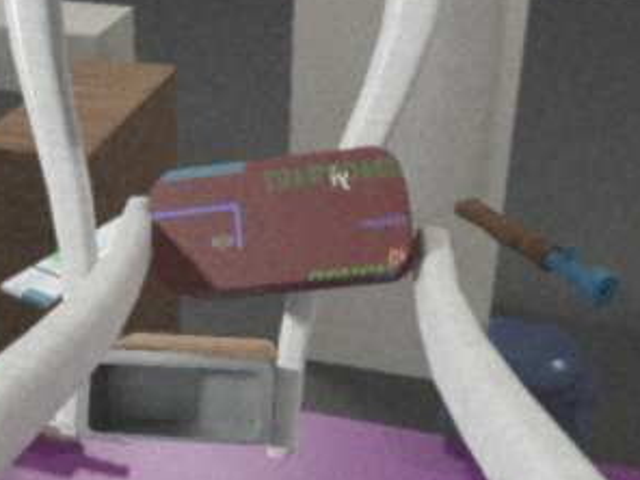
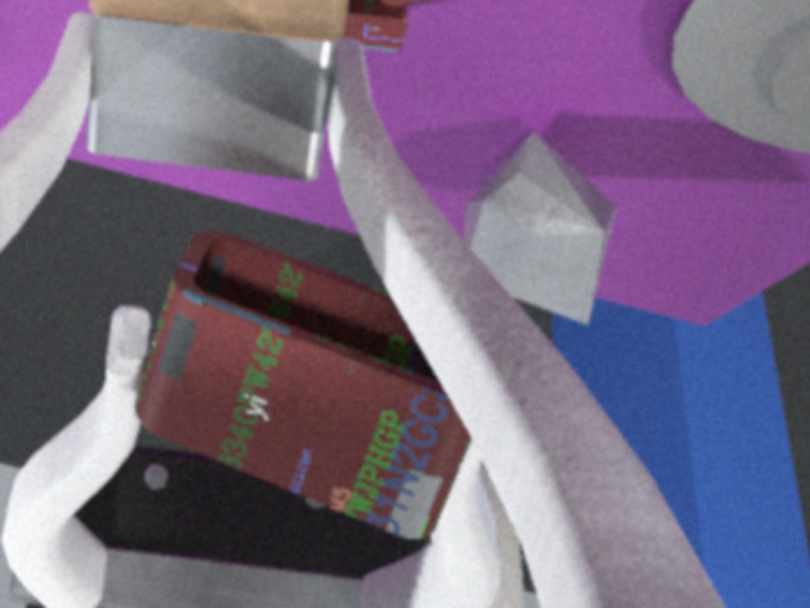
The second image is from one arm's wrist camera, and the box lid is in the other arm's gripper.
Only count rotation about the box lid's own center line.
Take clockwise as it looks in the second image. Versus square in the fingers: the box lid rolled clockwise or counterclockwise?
clockwise
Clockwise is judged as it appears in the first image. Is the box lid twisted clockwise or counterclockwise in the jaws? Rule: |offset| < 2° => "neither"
counterclockwise
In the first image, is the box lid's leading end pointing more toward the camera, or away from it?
away
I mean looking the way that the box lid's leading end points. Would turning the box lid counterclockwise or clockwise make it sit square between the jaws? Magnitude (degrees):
clockwise, 11.1°
